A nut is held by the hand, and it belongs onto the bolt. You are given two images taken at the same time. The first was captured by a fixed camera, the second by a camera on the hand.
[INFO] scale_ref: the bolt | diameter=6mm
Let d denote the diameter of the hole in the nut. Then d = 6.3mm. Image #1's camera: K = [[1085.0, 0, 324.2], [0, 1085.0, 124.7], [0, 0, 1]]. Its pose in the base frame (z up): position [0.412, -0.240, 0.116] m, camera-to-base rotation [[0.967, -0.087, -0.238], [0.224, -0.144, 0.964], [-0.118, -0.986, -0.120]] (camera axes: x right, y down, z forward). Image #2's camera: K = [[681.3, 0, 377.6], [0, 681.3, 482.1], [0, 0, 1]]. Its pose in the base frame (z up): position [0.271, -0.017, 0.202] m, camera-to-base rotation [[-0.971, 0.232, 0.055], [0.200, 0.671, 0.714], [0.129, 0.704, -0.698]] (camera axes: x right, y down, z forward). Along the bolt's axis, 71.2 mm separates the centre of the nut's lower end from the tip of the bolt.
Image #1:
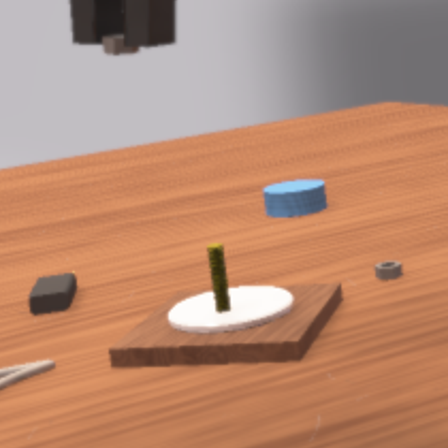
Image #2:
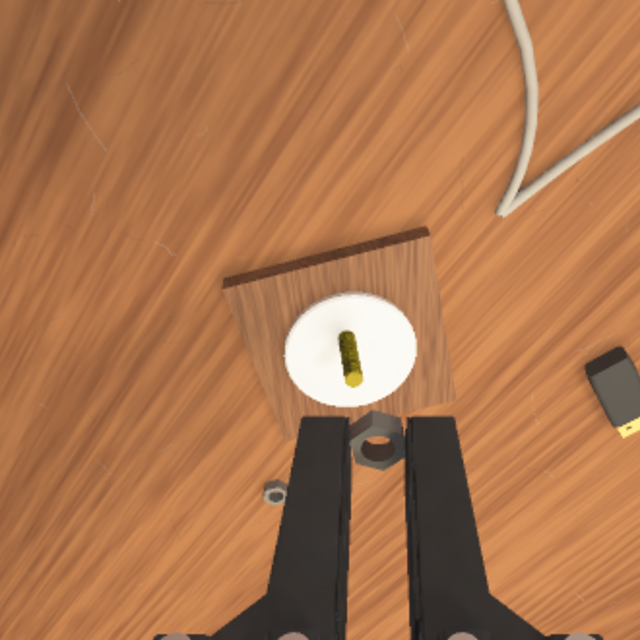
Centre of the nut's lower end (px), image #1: (121, 52)
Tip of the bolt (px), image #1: (214, 245)
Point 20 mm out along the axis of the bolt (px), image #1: (207, 188)
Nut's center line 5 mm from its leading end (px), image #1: (121, 36)
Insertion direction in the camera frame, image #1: [0.12, 0.99, 0.12]
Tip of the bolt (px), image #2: (354, 380)
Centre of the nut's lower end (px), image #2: (378, 431)
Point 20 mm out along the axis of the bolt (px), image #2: (361, 422)
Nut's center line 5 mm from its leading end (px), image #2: (378, 448)
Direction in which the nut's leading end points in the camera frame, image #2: [0.01, -0.69, 0.72]
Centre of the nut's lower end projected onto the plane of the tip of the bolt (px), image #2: (343, 254)
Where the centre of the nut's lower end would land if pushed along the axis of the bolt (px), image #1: (153, 278)
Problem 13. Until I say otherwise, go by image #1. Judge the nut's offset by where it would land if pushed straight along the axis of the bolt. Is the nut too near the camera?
Yes
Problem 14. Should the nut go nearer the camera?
No
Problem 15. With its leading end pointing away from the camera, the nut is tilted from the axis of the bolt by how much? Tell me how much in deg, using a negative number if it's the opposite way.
6
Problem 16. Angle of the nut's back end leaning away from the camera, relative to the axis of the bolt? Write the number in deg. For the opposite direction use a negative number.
-6
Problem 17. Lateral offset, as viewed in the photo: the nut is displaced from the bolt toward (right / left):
Left
